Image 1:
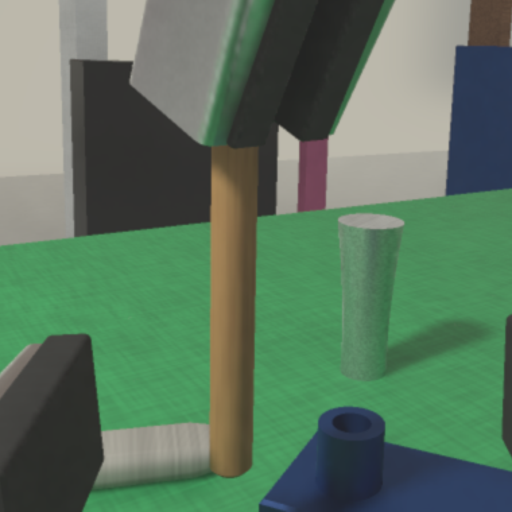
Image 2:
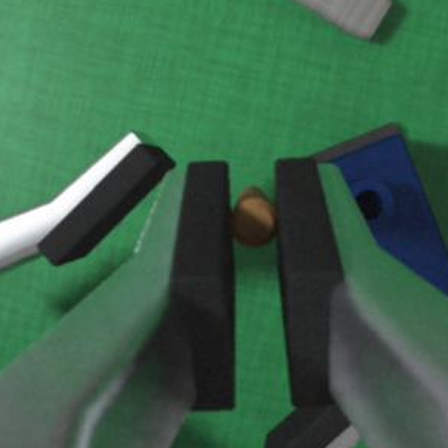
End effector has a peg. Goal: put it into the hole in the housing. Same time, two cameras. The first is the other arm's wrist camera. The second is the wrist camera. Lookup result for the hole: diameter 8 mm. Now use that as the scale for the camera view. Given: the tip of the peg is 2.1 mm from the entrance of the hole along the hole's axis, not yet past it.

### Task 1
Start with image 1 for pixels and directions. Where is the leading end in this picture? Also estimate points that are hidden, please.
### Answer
(231, 469)
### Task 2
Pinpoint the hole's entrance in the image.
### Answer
(351, 422)
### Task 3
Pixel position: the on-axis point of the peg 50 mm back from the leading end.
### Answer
(234, 179)
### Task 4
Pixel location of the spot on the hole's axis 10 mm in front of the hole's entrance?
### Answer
(354, 376)
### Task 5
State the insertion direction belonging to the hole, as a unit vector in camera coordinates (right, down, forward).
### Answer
[-0.04, 0.98, 0.18]
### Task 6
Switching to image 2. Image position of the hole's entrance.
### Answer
(368, 205)
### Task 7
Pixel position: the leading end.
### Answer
(252, 200)
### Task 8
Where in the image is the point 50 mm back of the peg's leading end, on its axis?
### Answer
(253, 212)
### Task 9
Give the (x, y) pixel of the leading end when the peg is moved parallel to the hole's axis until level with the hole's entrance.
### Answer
(252, 199)
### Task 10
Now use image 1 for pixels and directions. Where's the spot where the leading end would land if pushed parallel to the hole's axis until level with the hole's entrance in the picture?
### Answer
(230, 480)
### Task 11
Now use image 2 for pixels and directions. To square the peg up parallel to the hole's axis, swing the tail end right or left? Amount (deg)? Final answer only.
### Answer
0°
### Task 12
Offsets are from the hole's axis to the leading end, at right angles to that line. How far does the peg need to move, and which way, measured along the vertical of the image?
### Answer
1.6 mm toward the bottom
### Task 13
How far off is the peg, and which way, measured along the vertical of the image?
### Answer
1.6 mm toward the top
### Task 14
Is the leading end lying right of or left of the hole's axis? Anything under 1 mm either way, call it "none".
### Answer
Left
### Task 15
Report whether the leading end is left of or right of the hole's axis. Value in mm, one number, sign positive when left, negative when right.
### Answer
29.8
